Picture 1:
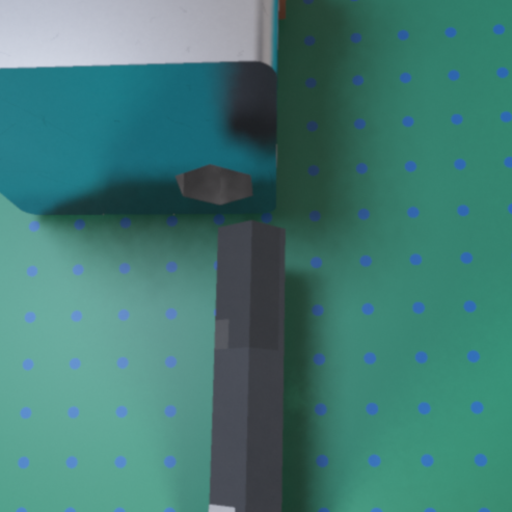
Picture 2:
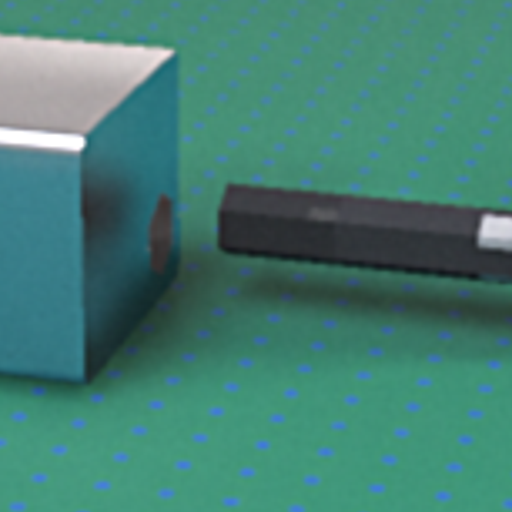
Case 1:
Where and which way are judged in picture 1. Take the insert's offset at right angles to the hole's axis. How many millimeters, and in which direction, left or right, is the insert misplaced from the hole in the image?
8.6 mm, right
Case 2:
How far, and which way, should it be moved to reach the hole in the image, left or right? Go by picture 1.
8.6 mm left
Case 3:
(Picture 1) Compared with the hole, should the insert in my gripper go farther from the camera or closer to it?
It should go farther from the camera.
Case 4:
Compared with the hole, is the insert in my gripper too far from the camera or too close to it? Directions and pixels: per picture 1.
It's too close to the camera.
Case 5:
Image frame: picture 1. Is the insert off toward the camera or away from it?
toward
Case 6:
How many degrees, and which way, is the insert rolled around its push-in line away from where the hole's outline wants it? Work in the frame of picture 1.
3° clockwise.
